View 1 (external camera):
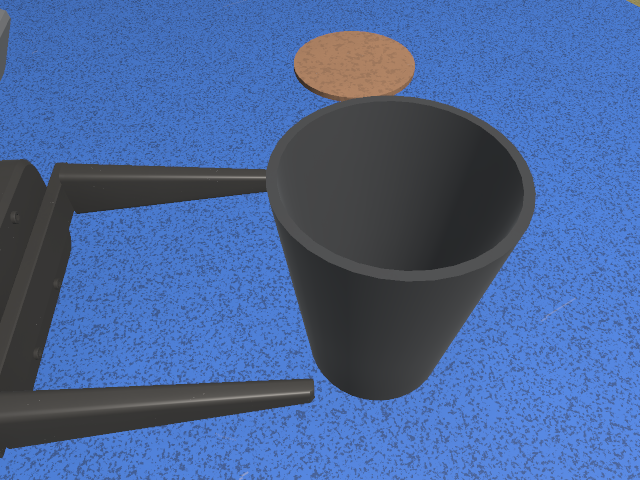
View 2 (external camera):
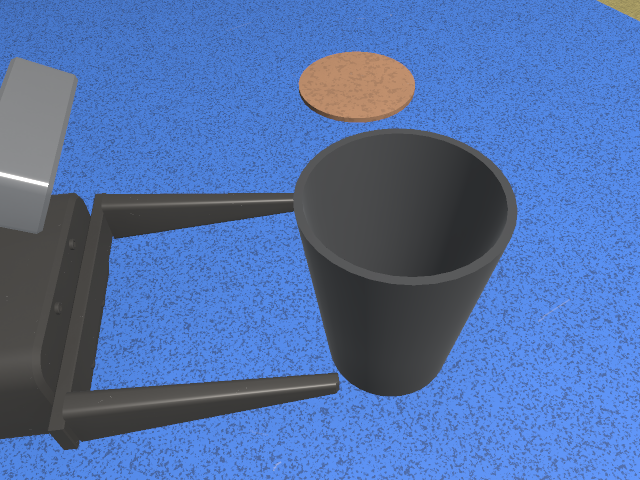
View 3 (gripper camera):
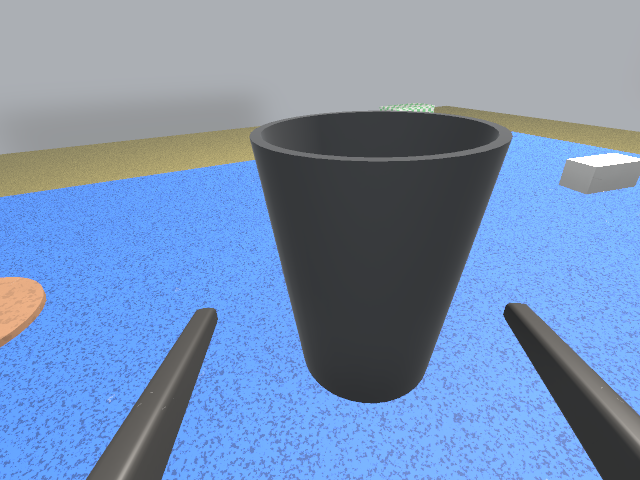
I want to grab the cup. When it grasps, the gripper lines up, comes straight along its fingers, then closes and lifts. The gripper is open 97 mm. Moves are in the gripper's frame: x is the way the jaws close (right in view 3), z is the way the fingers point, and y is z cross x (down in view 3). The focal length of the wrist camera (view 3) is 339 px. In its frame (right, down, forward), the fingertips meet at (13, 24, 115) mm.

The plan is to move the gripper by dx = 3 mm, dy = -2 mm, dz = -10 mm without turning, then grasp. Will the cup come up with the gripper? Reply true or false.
false
